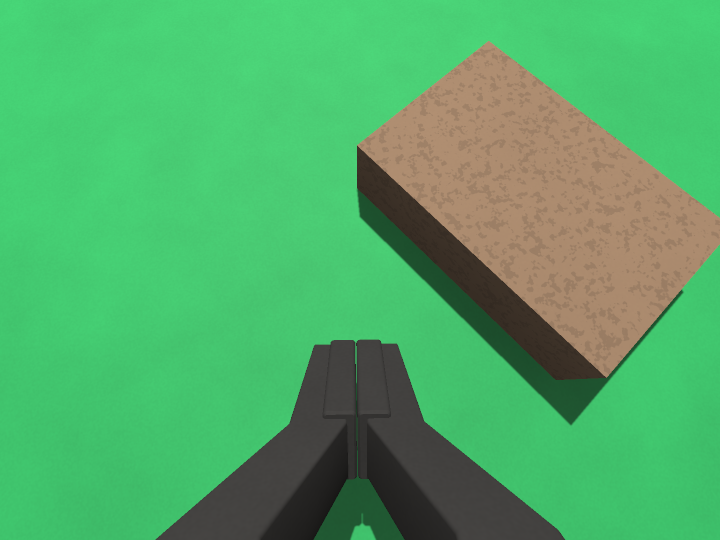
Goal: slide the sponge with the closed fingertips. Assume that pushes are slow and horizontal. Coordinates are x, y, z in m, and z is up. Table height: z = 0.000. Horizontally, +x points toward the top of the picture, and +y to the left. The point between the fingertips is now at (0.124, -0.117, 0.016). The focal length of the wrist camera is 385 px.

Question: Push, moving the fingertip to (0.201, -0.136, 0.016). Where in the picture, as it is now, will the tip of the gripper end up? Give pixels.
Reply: (416, 128)

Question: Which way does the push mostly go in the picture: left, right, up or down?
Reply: up

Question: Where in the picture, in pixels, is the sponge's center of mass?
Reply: (521, 205)

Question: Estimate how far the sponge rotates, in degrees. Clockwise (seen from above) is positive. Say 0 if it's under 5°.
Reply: 32
